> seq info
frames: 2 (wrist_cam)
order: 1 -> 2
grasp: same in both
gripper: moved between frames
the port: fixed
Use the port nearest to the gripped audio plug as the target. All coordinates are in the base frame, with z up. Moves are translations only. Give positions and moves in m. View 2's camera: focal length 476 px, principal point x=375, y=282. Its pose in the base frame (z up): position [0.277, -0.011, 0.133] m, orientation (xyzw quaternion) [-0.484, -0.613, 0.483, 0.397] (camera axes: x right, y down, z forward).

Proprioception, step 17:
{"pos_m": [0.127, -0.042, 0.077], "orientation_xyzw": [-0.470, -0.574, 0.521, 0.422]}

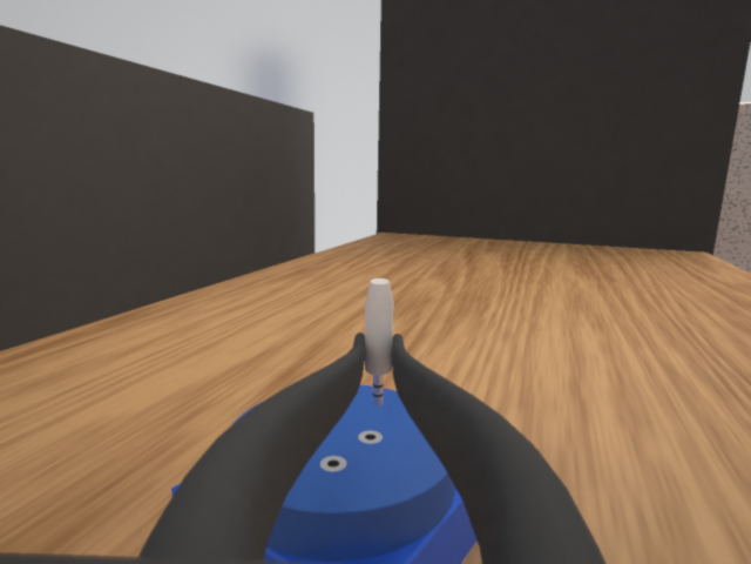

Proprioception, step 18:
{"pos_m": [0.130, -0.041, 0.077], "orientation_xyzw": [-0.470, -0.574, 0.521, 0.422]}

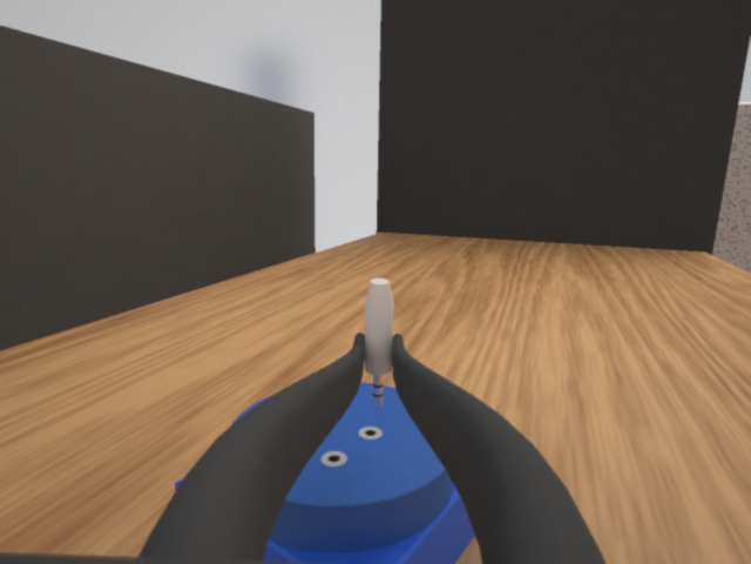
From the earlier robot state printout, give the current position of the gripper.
[0.130, -0.041, 0.077]
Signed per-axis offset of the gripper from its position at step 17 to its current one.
[0.003, 0.001, 0.000]
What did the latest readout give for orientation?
[-0.470, -0.574, 0.521, 0.422]
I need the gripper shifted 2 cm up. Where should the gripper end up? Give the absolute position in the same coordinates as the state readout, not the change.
[0.130, -0.041, 0.097]
